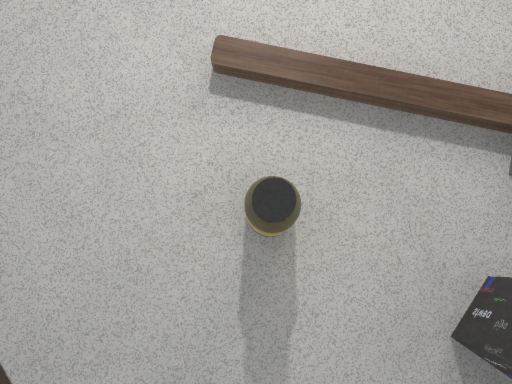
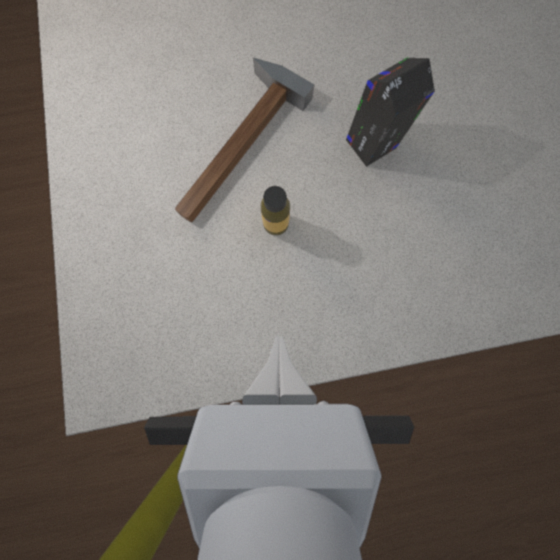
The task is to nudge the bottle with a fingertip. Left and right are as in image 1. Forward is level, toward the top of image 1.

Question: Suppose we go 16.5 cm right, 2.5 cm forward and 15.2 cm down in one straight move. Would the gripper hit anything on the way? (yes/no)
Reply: no
